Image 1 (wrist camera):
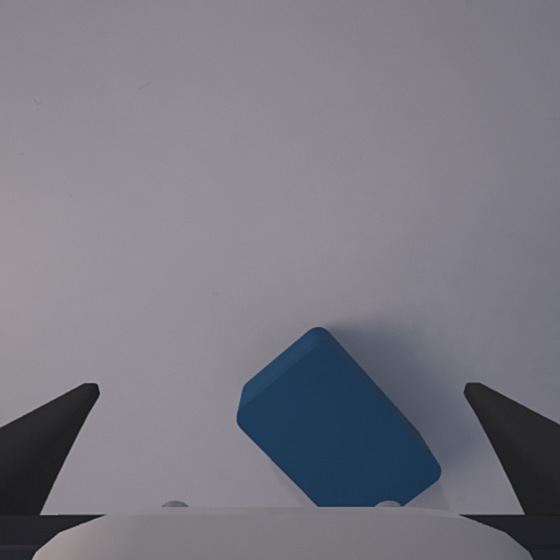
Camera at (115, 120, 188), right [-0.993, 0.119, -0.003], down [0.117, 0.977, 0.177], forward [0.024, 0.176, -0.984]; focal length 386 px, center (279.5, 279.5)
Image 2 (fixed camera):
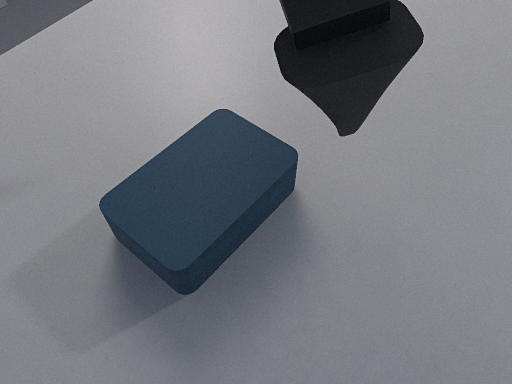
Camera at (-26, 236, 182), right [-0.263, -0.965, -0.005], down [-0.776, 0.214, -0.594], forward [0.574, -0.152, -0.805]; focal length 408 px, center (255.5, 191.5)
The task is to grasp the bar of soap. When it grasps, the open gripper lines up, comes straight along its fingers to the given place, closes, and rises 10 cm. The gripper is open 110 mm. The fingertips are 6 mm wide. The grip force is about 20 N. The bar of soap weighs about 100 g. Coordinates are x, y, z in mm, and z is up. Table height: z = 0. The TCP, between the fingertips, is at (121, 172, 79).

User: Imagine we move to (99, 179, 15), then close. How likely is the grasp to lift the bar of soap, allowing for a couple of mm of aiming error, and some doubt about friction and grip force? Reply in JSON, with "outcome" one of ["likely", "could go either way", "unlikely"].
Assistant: {"outcome": "unlikely"}

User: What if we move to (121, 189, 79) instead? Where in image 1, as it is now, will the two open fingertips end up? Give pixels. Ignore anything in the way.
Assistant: (110, 439) and (466, 439)

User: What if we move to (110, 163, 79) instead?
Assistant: (129, 355) and (501, 354)

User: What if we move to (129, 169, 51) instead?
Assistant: (110, 350) and (405, 349)
